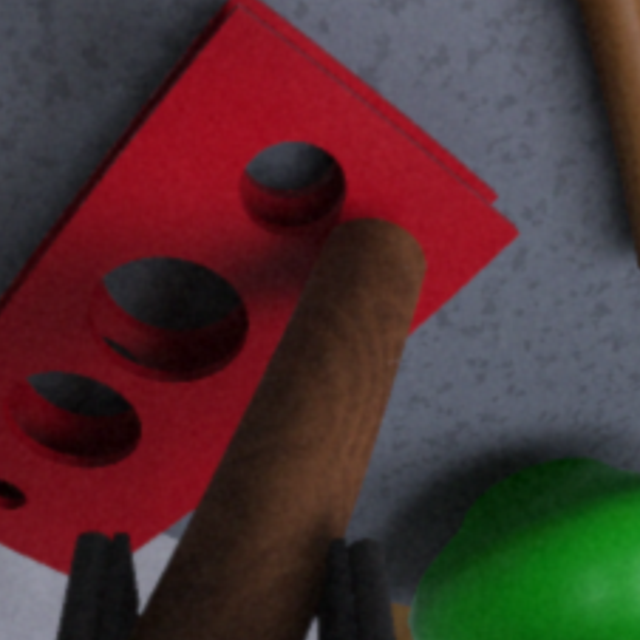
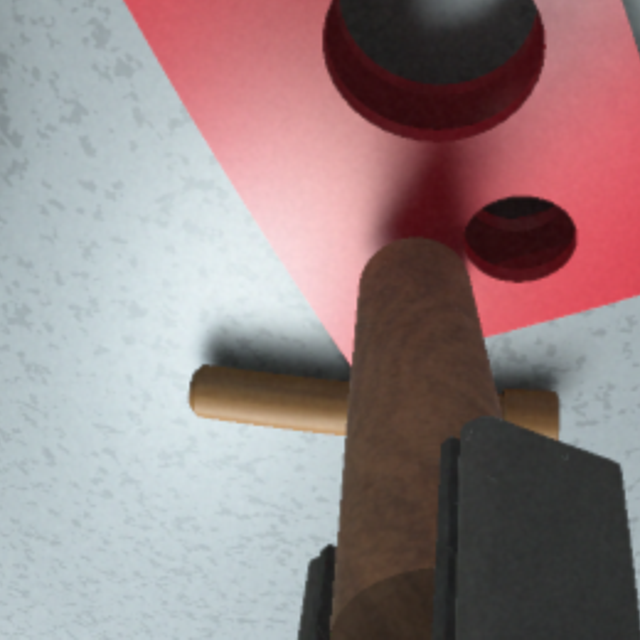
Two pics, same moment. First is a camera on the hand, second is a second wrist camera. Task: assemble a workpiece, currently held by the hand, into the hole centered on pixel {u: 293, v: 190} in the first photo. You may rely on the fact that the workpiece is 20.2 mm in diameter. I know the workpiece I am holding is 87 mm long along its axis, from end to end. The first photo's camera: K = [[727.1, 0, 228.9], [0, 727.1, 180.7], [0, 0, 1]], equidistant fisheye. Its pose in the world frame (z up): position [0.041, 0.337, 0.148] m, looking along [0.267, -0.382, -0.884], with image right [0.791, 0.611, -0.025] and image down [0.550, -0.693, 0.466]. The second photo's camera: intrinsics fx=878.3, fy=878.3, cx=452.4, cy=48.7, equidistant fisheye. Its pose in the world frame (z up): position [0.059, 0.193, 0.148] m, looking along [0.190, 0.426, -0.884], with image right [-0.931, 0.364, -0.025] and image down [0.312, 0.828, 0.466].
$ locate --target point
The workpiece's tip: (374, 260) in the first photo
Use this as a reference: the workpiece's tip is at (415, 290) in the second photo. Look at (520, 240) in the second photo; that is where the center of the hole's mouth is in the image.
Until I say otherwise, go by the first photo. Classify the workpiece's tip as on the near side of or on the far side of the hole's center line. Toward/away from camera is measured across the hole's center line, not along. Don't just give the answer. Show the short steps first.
The first photo: leading end at (374, 260), hole at (293, 190)
The second photo: leading end at (415, 290), hole at (520, 240)
Let g be the gap along the axis, d the offset away from the first photo's camera, and s the offset to the right in the first photo
s ≈ 12.7 mm
In the first photo it looks 15.1 mm out along the axis: 0.48 g + 0.87 d - 0.08 s = 15.1
In the second photo it looks 7.9 mm out along the axis: 0.65 g - 0.29 d + 0.7 s = 7.9
Solving: g = 5.4 mm, d = 15.5 mm
Final answer: Far side

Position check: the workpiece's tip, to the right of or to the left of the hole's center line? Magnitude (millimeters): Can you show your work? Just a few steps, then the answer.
Leading end at (374, 260), hole at (293, 190)
Gap along the axis ≈ 5.4 mm
Pushed straight in, it lands at (370, 245)
Its miss has a component of 65.7 px right
Scale that way ≈ 5.17 px/mm
Offset = 65.7 / 5.17 = 12.7 mm
Final answer: Right, 12.7 mm

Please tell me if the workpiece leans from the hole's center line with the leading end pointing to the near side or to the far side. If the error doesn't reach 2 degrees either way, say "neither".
neither

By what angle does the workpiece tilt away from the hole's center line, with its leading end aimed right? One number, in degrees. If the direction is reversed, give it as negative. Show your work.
Leading end at (374, 260)
50 mm back along its center line: (293, 469)
If it were straight, that would be at (422, 460)
The difference has a component of 129.1 px left
At about 7.1 px/mm, that's 129.1 / 7.1 = 18.2 mm
Its tail end leans asin(18.2 / 50) = 21° that way, so its leading end points right
Final answer: 21
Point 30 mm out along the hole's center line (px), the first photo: (302, 284)
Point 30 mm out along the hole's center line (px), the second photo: (527, 366)
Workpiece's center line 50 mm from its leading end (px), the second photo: (425, 439)
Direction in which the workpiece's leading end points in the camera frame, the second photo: [-0.07, -0.12, 0.99]
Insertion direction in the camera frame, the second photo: [0.02, -0.47, 0.88]
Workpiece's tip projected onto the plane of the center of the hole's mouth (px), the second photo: (416, 270)

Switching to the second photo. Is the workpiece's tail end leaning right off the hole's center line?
Yes

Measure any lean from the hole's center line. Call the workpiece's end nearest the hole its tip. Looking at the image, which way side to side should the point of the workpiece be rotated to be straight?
Right

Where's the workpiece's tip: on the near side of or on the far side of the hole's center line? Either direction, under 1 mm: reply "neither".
Far side

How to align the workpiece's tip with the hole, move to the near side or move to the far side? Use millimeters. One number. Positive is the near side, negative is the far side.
7.5
